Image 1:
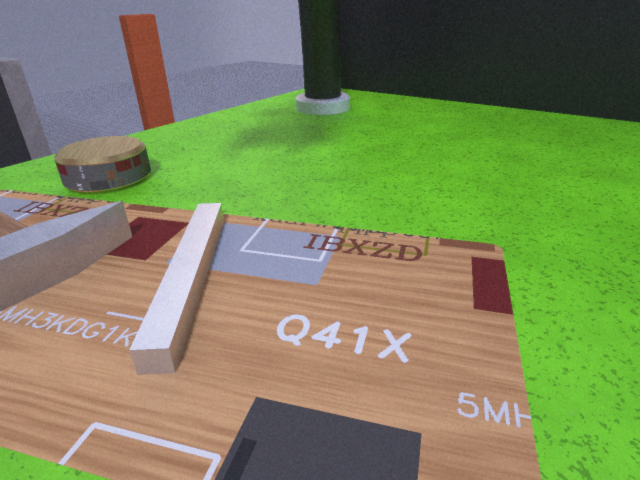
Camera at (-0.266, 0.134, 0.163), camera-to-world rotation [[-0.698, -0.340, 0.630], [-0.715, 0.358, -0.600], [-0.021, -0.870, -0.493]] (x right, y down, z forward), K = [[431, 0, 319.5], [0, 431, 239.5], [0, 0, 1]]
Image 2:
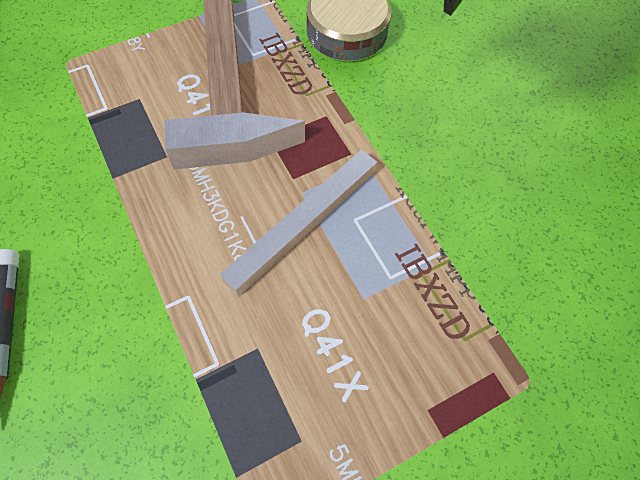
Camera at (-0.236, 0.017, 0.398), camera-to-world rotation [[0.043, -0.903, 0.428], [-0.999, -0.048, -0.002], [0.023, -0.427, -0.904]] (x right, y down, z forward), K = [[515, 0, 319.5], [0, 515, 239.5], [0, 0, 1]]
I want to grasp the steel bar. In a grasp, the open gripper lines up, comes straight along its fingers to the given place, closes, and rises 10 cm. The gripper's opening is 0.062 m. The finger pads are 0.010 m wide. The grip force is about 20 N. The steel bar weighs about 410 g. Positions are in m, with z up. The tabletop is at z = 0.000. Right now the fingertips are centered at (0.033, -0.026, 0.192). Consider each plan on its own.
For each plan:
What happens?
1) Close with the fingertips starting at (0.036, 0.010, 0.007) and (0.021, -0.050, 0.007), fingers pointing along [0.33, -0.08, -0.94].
It swings in the fingers, since they grip too far from its center of mass.
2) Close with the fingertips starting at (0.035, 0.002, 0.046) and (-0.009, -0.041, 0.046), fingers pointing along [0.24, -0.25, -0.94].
The fingers miss it, and close on air.
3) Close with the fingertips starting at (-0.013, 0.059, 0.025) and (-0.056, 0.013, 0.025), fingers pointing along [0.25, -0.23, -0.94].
The fingers miss it, and close on air.
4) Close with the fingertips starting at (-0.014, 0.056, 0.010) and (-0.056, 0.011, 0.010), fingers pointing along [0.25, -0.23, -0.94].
It's held firmly, and lifts cleanly.
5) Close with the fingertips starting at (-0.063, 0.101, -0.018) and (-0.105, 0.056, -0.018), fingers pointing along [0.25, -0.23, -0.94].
A finger hits the table on the way in.
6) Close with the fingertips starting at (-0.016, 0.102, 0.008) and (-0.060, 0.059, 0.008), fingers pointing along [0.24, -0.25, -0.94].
A finger hits the steel bar on the way in.
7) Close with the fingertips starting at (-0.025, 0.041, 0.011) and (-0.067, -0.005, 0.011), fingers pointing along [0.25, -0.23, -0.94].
It's held firmly, and lifts cleanly.
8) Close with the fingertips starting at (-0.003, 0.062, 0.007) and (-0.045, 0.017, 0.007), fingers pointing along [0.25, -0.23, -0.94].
It's held firmly, and lifts cleanly.
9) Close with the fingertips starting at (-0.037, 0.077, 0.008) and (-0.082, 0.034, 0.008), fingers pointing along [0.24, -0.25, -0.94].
It's held firmly, and lifts cleanly.
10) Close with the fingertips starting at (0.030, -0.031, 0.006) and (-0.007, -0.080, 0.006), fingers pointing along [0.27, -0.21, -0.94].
A finger hits the steel bar on the way in.
